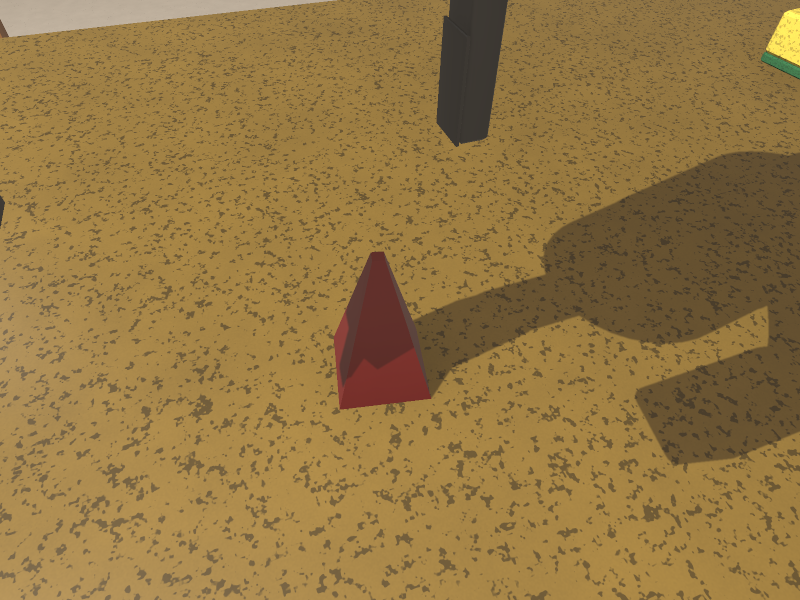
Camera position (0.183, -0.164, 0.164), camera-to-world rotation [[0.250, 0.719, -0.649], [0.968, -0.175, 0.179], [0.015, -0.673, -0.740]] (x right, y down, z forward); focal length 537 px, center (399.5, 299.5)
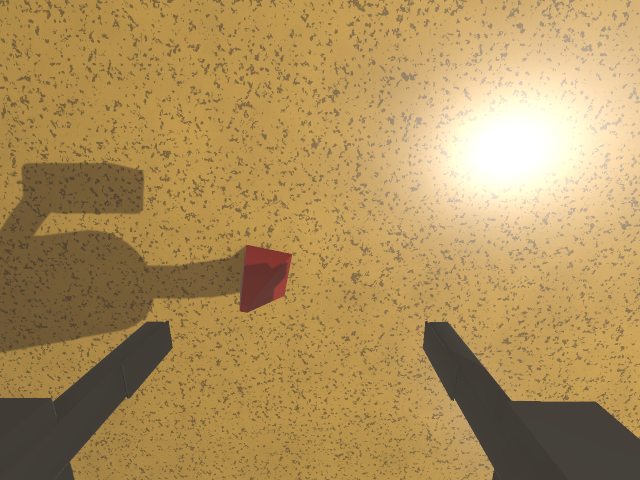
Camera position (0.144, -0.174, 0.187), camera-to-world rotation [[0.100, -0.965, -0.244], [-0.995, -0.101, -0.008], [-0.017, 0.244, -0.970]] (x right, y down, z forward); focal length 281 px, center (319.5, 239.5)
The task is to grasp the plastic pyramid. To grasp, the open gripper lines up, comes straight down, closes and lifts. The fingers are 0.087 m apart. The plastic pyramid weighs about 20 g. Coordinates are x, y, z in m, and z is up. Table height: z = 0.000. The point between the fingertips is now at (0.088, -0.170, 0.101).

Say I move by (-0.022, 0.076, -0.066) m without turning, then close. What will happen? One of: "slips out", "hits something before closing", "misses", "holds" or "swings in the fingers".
hits something before closing

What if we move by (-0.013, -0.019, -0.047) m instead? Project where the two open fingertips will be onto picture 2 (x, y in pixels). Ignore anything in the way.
(255, 308) and (423, 308)
